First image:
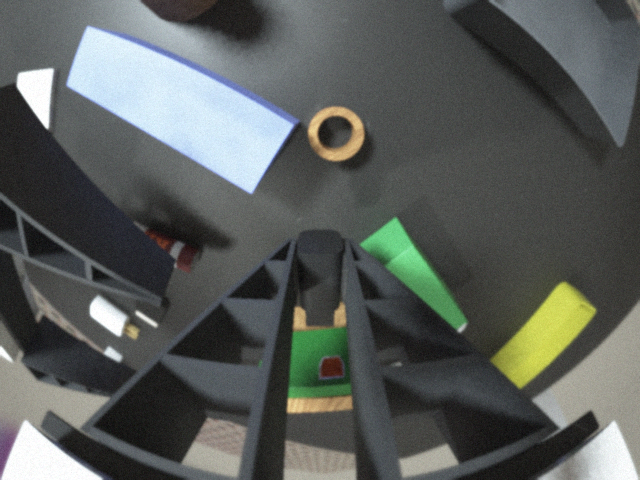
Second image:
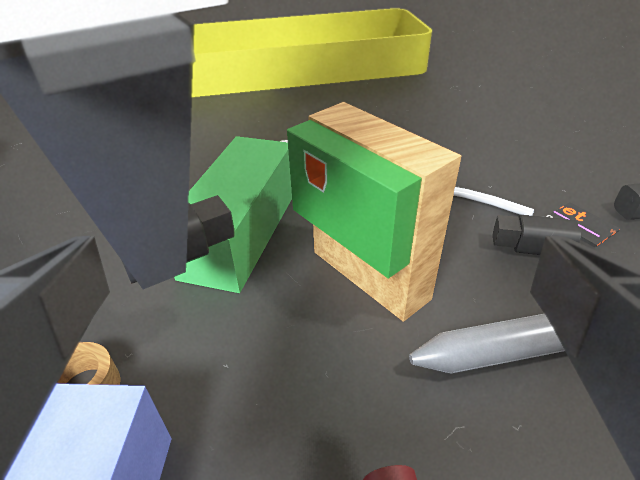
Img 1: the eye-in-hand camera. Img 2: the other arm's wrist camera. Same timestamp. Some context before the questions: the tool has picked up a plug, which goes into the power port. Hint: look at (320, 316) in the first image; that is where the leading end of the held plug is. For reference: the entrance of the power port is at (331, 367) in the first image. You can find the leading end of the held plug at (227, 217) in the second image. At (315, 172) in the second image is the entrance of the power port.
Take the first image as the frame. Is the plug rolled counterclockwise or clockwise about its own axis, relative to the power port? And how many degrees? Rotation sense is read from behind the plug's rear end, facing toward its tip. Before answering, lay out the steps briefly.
Across its tip, its midline runs from (306, 315) to (333, 315)
Matched to the power port, that would run from (306, 315) to (333, 315)
So it's rolled about 0°
Answer: 0°
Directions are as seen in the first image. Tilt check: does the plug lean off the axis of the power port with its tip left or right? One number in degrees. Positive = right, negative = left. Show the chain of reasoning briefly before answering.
Tip at (320, 316)
30 mm back along its center line: (320, 262)
If it were straight, that would be at (308, 263)
The difference has a component of 11.5 px right
At about 2.56 px/mm, that's 11.5 / 2.56 = 4.5 mm
Its rear end leans asin(4.5 / 30) = 9° that way, so its tip points left
Answer: -9
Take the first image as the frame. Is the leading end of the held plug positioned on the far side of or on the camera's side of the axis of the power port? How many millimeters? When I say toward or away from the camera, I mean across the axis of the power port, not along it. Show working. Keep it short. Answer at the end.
The first image: tip at (320, 316), power port at (331, 367)
The second image: tip at (227, 217), power port at (315, 172)
Let g be the gap along the axis, d the offset away from the first image's camera, and s the offset to the right in the first image
s ≈ 0.1 mm
In the first image it looks 24.2 mm out along the axis: 0.54 g + 0.84 d = 24.2
In the second image it looks 37.4 mm out along the axis: 0.85 g + 0.27 d + 0.46 s = 37.4
Solving: g = 43.7 mm, d = 0.7 mm
Answer: far side, 0.7 mm
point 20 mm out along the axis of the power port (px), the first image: (326, 347)
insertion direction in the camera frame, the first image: [0.15, 0.86, 0.49]
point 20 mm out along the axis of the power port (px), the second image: (277, 190)
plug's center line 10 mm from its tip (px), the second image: (202, 226)
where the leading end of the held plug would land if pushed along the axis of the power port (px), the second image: (315, 174)
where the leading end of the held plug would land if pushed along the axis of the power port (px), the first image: (331, 365)
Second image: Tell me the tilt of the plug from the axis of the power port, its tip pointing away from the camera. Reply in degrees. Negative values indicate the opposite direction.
-7
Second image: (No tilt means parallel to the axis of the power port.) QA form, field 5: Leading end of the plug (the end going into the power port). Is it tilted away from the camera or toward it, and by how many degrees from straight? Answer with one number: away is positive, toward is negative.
-7°
